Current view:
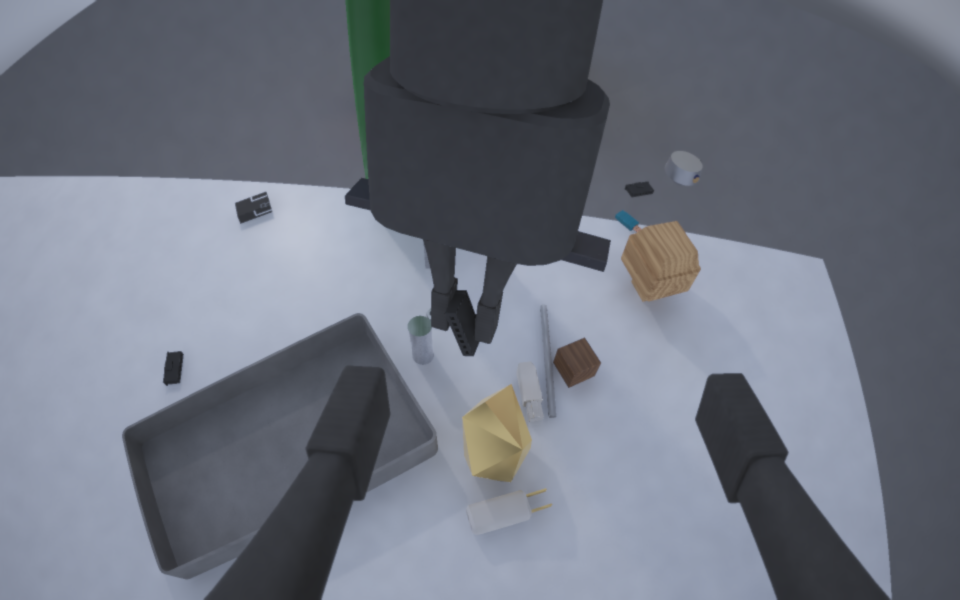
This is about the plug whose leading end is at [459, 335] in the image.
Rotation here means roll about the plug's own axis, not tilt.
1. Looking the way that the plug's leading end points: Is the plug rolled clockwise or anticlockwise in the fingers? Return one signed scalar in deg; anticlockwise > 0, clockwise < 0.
-21
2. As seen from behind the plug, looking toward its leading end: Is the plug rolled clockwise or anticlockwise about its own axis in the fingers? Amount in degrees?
21 deg clockwise
